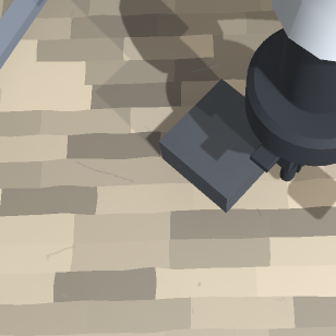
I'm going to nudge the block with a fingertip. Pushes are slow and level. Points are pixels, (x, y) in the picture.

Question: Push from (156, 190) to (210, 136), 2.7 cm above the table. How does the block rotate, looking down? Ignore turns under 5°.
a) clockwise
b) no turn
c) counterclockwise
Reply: a
